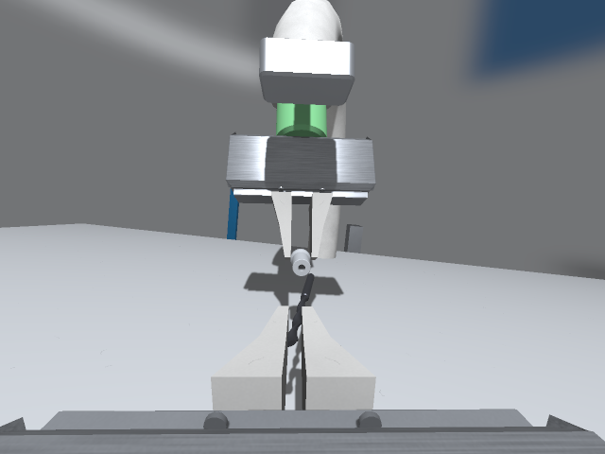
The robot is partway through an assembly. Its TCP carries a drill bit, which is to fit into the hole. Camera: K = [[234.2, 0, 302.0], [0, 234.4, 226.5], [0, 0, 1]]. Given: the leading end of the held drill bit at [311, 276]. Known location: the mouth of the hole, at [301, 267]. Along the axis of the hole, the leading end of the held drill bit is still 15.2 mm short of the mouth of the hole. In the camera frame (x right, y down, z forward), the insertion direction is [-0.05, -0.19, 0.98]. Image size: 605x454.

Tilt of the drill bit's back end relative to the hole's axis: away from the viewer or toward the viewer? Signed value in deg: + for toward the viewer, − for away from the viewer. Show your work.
Leading end at [311, 276]
50 mm back along its center line: [299, 316]
If it were straight, that would be at [319, 318]
The difference has a component of 3.8 px toward the viewer
At about 1.89 px/mm, that's 3.8 / 1.89 = 2.0 mm
Its back end leans asin(2.0 / 50) = 2° that way, so its leading end points away from the viewer
So: 2
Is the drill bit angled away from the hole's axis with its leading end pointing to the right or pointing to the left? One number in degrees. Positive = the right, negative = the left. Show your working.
Leading end at [311, 276]
50 mm back along its center line: [299, 316]
If it were straight, that would be at [319, 318]
The difference has a component of 20.4 px to the left
At about 2.09 px/mm, that's 20.4 / 2.09 = 9.8 mm
Its back end leans asin(9.8 / 50) = 11° that way, so its leading end points to the right
So: 11
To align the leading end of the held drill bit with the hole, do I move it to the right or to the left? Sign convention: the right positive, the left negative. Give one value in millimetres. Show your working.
Leading end at [311, 276], hole at [301, 267]
Gap along the axis ≈ 15.2 mm
Pushed straight in, it lands at [309, 268]
Its miss has a component of 7.5 px to the right
Scale that way ≈ 1.34 px/mm
Offset = 7.5 / 1.34 = 5.6 mm
So: -5.6
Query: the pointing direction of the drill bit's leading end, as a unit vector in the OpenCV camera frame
[0.15, -0.18, 0.97]
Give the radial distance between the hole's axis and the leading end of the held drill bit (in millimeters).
5.8 mm
